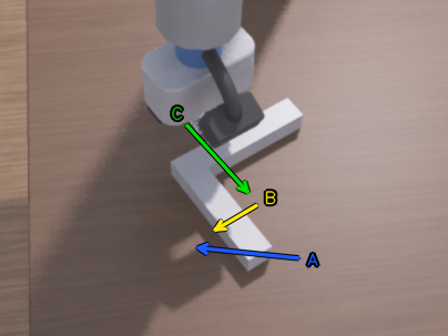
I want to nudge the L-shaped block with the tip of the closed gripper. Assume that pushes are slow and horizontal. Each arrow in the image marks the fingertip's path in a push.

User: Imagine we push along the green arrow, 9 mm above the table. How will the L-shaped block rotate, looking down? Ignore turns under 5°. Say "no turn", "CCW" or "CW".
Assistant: no turn
